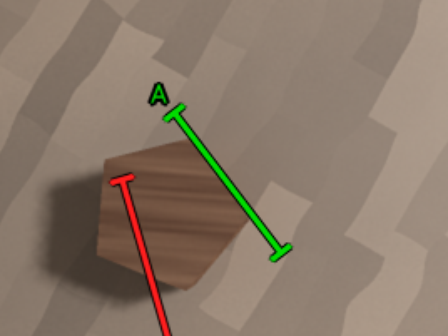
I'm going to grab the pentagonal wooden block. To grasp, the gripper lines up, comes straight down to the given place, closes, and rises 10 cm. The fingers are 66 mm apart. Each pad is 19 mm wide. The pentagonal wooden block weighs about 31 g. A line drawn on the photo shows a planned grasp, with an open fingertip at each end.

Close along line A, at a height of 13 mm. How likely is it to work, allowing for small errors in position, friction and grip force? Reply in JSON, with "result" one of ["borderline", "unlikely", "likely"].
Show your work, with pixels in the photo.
Open fingertips: (174, 112) and (281, 252)
Way in: clear.
The fingers overlap it by 14 mm from their tips.
Width at the pads: 38 mm
Once gripped, the pads press on it about 20° from head-on.
Weight: about 31 g
Center of mass: (172, 213), 20 mm horizontally from the middle of where it's gripped
The pads can hold that.
Answer: {"result": "likely"}
